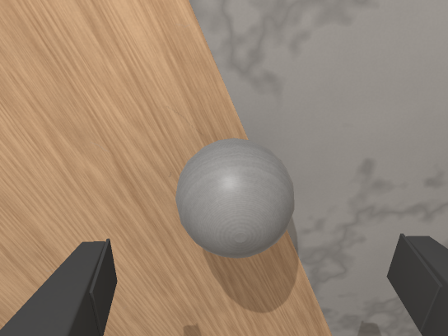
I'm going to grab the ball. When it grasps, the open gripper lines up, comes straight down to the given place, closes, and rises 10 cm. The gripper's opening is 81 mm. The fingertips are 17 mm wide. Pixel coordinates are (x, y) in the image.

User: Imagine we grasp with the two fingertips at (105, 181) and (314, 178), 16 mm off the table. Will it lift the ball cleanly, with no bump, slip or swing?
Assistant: Yes.
